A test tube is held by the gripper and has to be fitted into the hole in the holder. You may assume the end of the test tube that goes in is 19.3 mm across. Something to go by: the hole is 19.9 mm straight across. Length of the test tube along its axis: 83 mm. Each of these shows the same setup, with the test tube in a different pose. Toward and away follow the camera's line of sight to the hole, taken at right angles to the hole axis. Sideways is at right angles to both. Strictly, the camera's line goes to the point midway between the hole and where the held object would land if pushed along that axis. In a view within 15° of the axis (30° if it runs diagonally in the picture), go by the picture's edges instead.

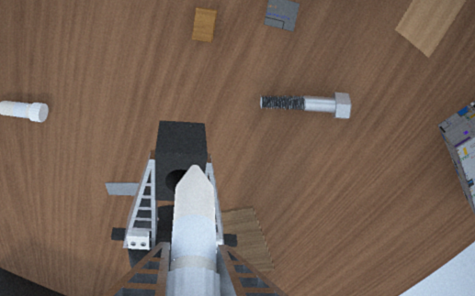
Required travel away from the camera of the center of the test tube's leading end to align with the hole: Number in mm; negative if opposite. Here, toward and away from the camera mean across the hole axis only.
23.2
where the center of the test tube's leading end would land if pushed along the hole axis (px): [194, 151]
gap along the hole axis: 15.6 mm

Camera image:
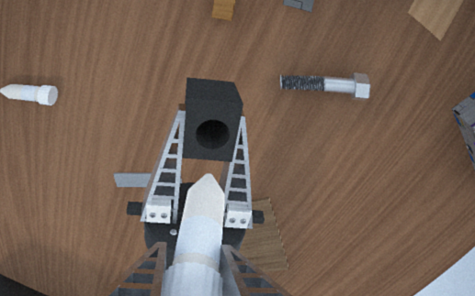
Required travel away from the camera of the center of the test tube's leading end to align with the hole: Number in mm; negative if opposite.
-14.8
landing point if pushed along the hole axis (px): [206, 156]
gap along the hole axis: 20.9 mm

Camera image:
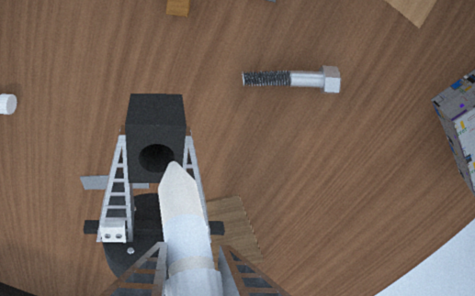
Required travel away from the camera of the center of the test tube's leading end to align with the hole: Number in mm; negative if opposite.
-0.9
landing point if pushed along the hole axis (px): [172, 159]
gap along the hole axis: 4.5 mm

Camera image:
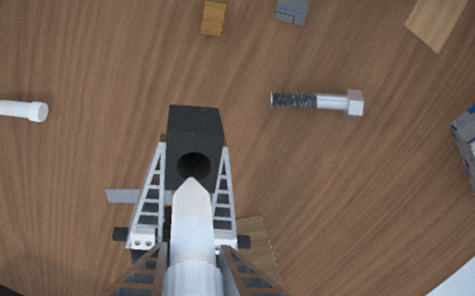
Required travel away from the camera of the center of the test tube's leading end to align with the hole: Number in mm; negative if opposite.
-5.2
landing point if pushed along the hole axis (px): [190, 174]
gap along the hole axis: 6.2 mm

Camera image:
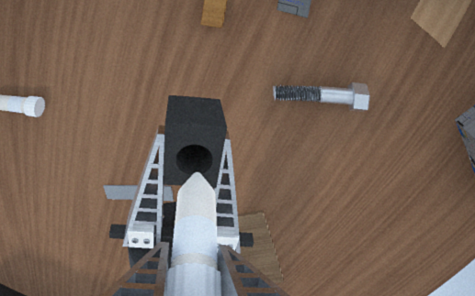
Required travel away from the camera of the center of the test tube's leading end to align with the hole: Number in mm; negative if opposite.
-10.1
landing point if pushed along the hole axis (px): [197, 175]
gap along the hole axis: 0.3 mm

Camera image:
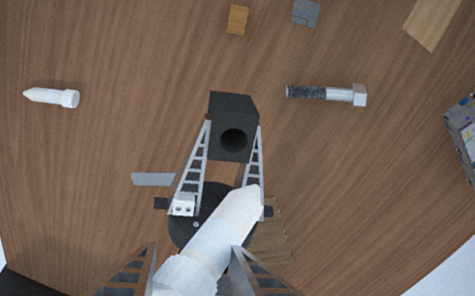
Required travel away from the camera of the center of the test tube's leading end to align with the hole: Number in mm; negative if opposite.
1.0
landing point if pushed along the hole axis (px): [241, 137]
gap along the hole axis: 56.5 mm

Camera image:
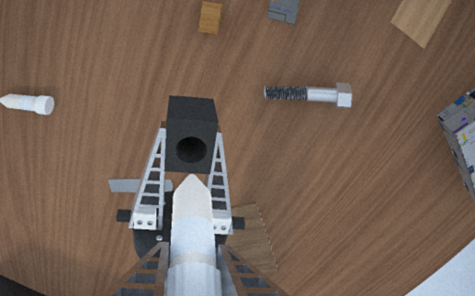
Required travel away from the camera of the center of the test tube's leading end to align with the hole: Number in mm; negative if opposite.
0.0
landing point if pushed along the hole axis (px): [191, 150]
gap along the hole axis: 29.4 mm

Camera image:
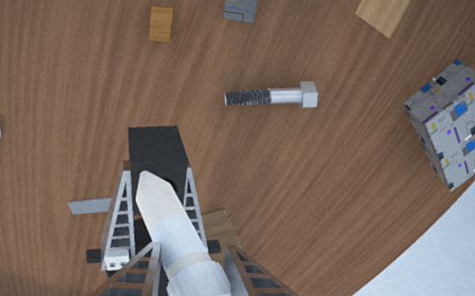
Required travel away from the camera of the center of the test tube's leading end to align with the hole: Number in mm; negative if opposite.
15.3
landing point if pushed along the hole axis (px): [144, 172]
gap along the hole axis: 1.3 mm
